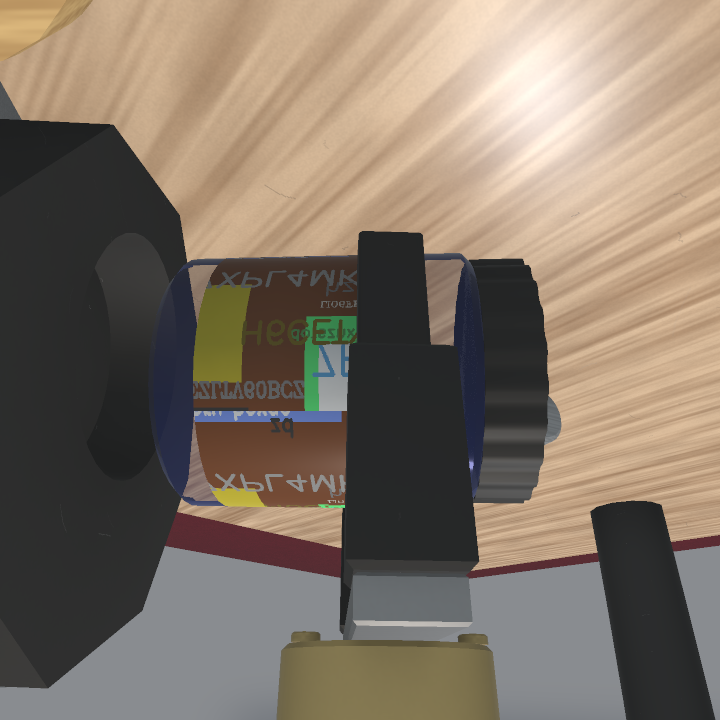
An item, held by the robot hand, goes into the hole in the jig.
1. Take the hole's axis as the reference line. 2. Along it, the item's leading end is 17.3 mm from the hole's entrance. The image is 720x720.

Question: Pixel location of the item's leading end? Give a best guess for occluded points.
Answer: [199, 381]
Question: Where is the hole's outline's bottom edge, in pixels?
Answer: [130, 478]
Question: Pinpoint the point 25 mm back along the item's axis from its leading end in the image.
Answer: [295, 381]
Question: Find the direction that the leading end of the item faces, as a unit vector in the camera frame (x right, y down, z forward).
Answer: [-1.00, 0.01, 0.08]
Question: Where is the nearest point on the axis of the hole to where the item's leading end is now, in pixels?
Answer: [203, 360]
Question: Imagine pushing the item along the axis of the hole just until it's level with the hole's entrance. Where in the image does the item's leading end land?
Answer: [132, 378]
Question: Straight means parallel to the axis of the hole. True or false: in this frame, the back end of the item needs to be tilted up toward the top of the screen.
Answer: False
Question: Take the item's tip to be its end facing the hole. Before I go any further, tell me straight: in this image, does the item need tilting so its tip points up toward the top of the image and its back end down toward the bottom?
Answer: Yes
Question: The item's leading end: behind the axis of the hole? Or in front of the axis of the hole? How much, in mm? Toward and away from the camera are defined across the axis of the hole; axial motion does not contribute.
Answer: In front, 2.6 mm
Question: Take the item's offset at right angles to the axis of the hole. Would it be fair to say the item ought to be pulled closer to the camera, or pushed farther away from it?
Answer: pushed
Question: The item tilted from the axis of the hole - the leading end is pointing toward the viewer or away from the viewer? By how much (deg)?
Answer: Away, 5°
